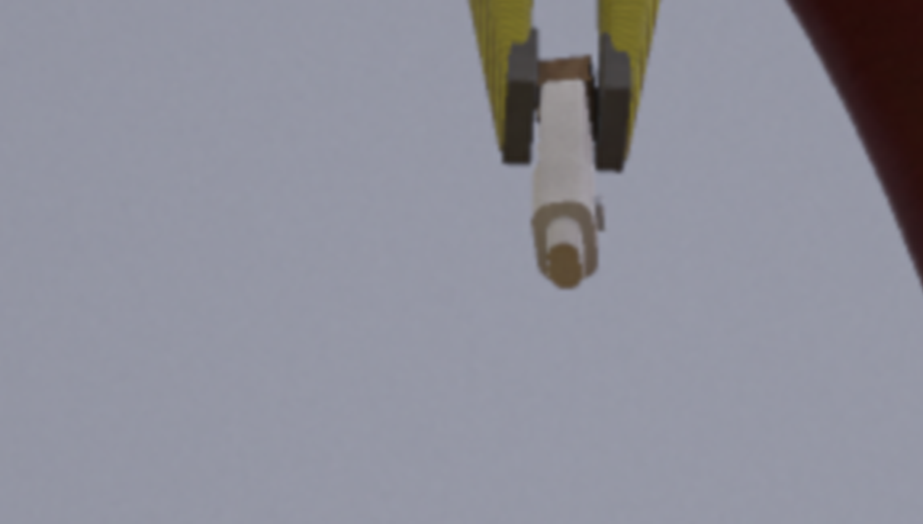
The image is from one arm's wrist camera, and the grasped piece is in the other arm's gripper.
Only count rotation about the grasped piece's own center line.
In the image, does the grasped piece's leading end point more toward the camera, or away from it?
Toward
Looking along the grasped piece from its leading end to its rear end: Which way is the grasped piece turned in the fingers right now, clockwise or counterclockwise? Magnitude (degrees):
Counterclockwise, 11°
